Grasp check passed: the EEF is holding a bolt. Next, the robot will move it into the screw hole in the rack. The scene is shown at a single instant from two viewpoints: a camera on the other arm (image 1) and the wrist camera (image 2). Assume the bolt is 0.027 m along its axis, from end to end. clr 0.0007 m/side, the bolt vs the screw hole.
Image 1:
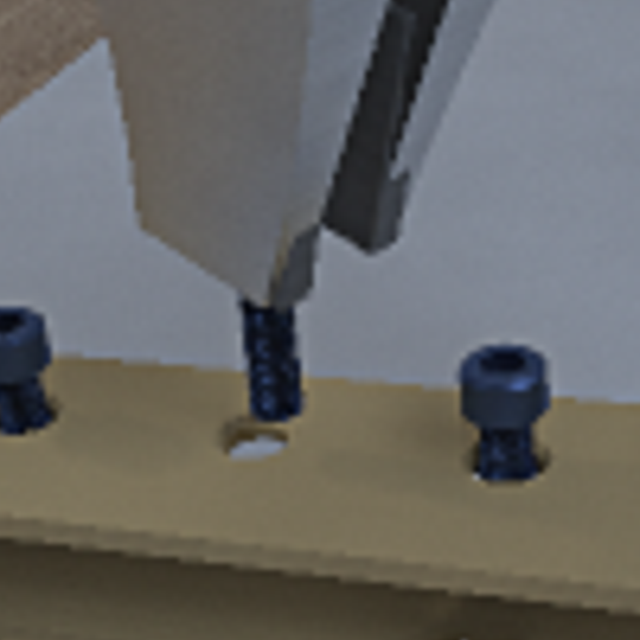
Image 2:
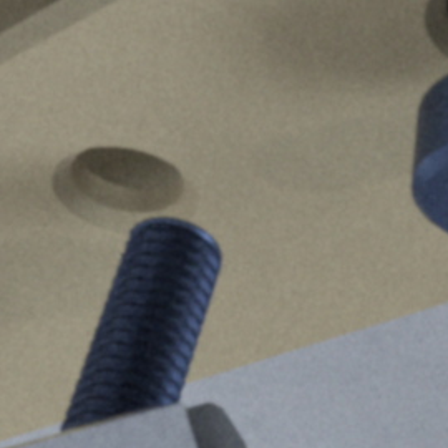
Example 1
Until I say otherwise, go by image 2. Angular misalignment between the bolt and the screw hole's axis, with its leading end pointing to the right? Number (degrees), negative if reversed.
6

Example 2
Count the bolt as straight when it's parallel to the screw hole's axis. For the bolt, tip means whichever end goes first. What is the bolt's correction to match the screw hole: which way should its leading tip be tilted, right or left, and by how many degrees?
Left, 6 degrees

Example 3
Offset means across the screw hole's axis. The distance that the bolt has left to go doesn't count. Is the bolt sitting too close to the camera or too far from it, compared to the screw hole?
Too close

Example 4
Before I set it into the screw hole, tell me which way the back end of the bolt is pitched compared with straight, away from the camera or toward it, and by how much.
Toward the camera by 4°

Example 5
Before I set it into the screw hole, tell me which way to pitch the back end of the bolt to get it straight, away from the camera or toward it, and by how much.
Away from the camera by 4°
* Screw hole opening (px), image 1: (255, 435)
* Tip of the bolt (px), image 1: (277, 412)
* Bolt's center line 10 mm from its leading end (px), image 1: (269, 326)
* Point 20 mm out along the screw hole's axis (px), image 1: (232, 275)
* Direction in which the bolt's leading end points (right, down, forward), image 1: [0.08, 0.87, 0.48]
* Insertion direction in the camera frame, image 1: [0.10, 0.80, 0.59]
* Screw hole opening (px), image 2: (124, 191)
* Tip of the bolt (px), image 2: (176, 246)
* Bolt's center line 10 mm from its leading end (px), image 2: (132, 377)
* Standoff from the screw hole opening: 4.5 mm
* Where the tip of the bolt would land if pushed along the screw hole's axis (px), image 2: (187, 187)
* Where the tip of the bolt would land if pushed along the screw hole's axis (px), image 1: (282, 446)
